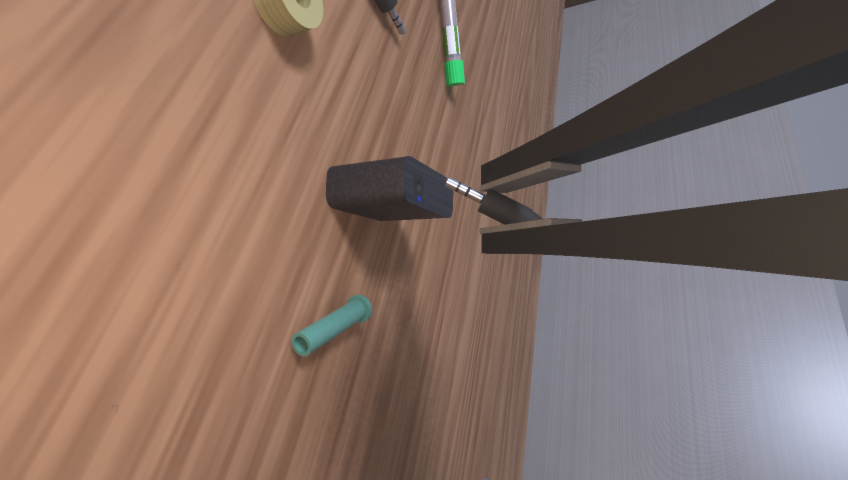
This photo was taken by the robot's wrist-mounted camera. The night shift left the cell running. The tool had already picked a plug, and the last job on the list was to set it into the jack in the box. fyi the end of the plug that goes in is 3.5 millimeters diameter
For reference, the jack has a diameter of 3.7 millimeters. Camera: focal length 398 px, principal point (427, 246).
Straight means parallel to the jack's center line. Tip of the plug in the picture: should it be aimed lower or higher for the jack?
lower

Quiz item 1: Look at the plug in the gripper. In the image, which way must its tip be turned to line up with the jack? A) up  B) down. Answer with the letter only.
B

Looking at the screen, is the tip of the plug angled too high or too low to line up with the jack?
Too high

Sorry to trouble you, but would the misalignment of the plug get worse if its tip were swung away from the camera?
No

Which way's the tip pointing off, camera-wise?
Toward the camera.

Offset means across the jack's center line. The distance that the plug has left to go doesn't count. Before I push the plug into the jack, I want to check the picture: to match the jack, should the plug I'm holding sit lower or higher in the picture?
lower
